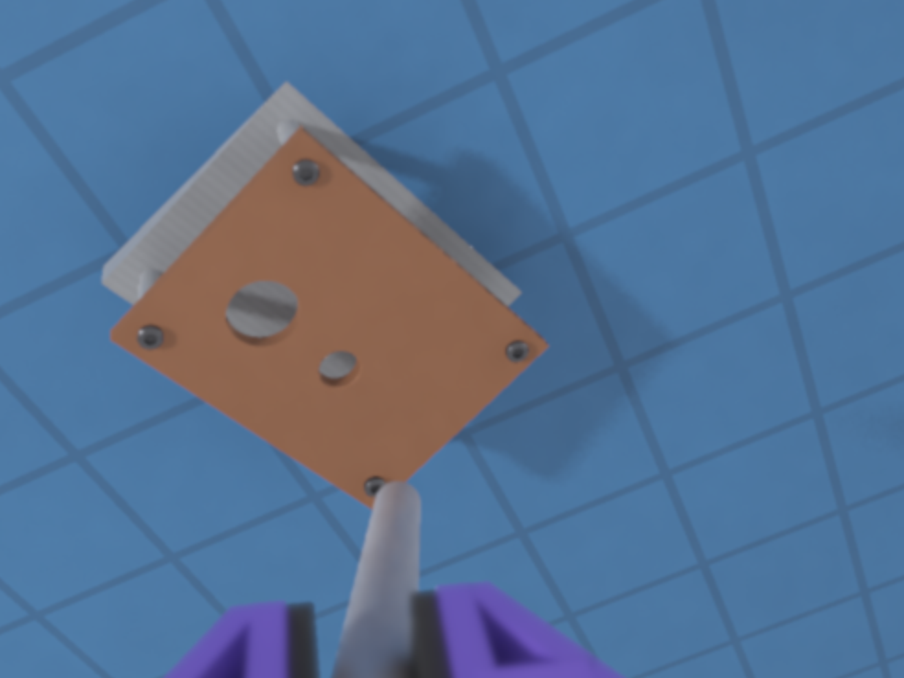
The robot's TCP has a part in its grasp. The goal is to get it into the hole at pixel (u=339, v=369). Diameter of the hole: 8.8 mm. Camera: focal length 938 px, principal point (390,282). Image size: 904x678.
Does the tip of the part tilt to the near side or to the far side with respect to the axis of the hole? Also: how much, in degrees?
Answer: 30° to the far side

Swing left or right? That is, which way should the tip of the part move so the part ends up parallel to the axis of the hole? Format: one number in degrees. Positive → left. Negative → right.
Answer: +6

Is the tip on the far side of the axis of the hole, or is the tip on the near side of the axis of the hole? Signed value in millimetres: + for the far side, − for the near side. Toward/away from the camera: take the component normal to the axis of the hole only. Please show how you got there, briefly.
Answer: Tip at (397,503), hole at (339,369)
Gap along the axis ≈ 56.9 mm
Pushed straight in, it lands at (335,325)
Its miss has a component of 43.7 px to the near side
Scale that way ≈ 4.05 px/mm
Offset = 43.7 / 4.05 = 10.8 mm
Answer: -10.8

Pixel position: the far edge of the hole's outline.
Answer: (345,386)

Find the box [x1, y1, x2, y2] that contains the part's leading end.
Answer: [375, 481, 420, 526]

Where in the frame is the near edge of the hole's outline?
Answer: (334,353)

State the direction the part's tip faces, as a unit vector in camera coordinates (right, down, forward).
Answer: [0.04, 0.01, 1.00]

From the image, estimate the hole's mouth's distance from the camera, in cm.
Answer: 20.0 cm

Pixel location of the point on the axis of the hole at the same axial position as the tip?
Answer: (401,557)
